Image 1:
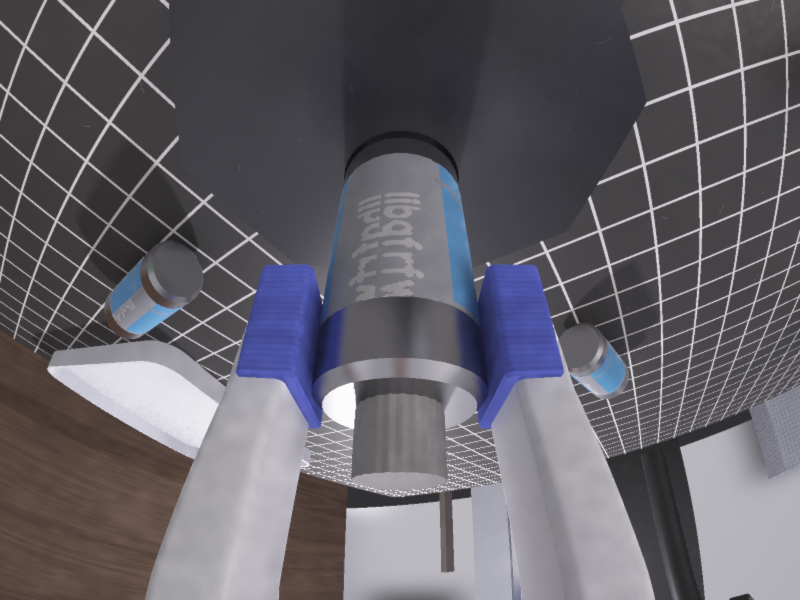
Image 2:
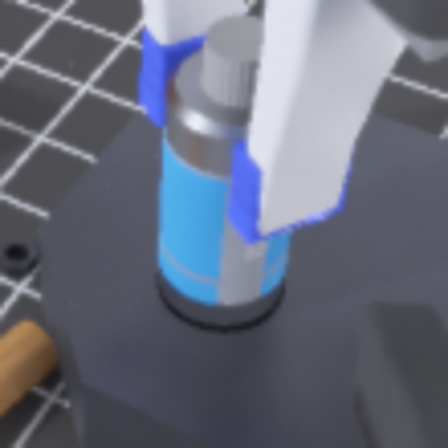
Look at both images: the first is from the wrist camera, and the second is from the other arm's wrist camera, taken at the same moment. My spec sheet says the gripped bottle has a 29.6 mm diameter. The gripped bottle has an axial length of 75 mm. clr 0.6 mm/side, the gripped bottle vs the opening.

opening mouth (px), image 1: x=401, y=181
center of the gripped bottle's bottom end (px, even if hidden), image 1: x=400, y=182
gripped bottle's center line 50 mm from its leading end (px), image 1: x=400, y=345
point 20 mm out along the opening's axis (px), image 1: x=401, y=231
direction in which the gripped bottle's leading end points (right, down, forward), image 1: [0.01, -0.79, 0.61]
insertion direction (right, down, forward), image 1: [0.00, -0.79, 0.61]
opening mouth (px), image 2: x=220, y=282
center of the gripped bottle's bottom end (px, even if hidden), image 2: x=220, y=281
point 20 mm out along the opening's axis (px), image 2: x=226, y=225
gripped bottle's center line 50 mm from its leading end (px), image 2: x=233, y=128
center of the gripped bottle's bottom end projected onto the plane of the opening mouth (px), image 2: x=220, y=282
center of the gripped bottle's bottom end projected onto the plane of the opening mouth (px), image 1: x=400, y=181
